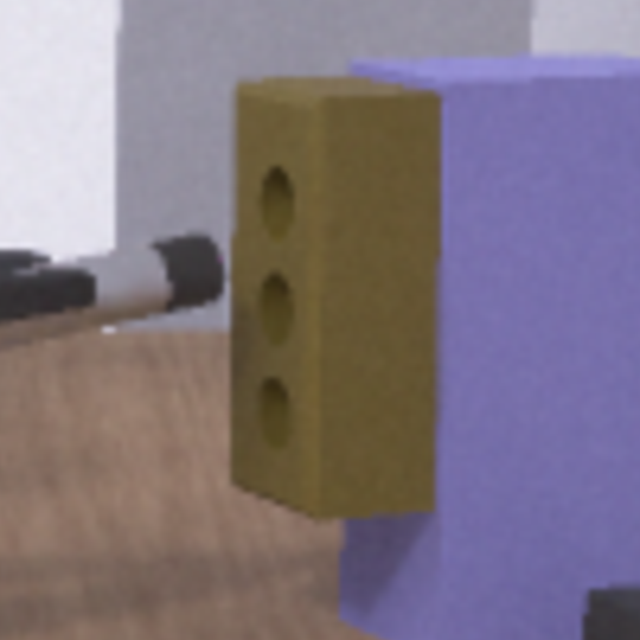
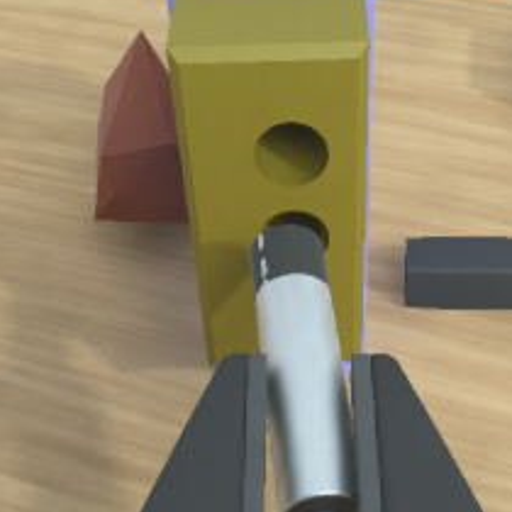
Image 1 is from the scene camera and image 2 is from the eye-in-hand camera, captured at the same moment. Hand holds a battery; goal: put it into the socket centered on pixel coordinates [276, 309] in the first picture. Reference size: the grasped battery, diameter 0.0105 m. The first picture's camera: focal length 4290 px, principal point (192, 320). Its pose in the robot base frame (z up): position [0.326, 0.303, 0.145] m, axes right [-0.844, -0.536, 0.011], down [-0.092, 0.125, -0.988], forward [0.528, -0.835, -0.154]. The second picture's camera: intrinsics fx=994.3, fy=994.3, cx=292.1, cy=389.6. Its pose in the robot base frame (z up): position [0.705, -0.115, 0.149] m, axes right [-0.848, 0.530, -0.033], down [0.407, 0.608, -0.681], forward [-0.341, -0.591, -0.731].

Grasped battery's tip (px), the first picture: (208, 267)
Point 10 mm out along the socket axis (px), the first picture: (213, 313)
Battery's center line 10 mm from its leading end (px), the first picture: (148, 280)
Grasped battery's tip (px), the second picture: (286, 249)
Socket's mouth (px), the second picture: (294, 239)
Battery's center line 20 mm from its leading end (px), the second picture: (301, 358)
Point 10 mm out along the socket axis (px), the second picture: (294, 281)
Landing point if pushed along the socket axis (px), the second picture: (286, 205)
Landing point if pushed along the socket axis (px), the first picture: (273, 263)
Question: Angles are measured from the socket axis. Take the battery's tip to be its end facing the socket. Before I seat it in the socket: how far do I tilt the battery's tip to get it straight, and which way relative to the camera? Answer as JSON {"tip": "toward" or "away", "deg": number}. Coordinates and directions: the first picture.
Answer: {"tip": "toward", "deg": 5}
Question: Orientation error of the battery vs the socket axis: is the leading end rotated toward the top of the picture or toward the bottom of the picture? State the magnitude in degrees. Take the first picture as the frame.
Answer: Up, 8°
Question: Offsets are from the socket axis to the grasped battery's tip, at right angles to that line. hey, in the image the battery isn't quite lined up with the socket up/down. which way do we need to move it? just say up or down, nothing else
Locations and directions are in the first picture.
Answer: down
